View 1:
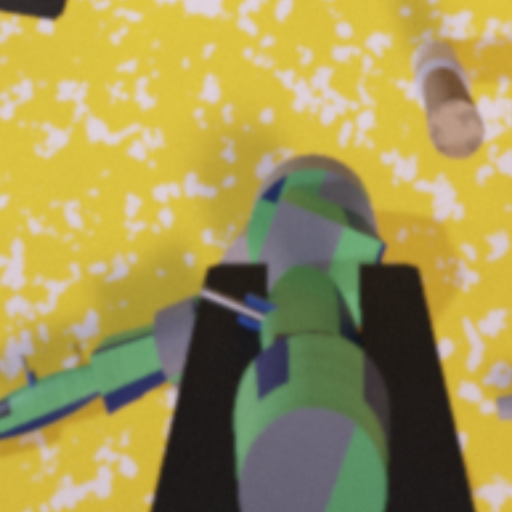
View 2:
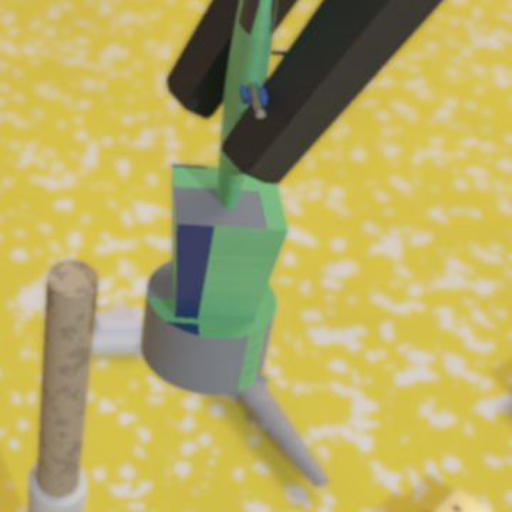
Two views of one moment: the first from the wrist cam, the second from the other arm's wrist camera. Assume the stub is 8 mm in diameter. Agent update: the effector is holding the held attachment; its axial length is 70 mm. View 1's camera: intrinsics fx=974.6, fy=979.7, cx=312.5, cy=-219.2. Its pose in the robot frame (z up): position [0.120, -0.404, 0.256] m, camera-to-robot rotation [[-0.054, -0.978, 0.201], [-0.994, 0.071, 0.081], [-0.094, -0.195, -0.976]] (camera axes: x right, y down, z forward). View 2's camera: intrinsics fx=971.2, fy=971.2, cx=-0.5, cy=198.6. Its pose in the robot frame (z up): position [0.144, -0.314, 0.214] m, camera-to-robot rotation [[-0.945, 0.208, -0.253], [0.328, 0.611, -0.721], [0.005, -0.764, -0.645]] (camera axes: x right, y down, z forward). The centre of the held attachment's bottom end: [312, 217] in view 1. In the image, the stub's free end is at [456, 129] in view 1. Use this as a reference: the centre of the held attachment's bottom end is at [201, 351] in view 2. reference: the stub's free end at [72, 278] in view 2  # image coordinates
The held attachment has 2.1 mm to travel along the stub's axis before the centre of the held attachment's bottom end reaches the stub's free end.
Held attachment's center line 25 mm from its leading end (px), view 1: [312, 275]
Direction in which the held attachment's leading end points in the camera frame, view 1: [0.00, 0.17, 0.98]
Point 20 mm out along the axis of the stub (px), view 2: [80, 176]
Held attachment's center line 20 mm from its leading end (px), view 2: [220, 235]
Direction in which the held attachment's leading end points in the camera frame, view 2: [0.00, 0.82, 0.57]
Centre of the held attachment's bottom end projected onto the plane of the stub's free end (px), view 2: [199, 361]
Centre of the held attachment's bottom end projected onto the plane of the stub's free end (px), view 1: [314, 213]

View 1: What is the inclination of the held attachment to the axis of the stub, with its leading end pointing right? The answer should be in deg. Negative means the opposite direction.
-5.4

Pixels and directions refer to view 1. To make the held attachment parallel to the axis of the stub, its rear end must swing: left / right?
Left

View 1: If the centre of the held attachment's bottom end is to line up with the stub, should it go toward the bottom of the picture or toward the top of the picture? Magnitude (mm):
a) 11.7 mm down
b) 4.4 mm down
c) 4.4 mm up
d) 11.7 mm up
d

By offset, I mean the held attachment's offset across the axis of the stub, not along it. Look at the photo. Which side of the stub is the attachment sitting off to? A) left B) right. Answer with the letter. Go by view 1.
A

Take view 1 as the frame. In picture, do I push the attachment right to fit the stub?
Yes

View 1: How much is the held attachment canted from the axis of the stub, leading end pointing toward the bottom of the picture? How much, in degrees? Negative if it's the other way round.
-1.3

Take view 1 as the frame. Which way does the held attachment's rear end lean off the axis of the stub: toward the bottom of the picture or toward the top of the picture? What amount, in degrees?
Down, 1.3°

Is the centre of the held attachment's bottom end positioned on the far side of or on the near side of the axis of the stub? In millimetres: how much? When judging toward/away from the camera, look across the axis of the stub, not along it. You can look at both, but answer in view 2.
Near side, 12.7 mm

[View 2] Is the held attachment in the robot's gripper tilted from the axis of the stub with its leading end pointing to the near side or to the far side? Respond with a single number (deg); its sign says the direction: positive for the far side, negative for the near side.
-5.4

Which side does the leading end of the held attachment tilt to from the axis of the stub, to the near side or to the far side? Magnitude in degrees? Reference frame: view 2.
Near side, 5.4°
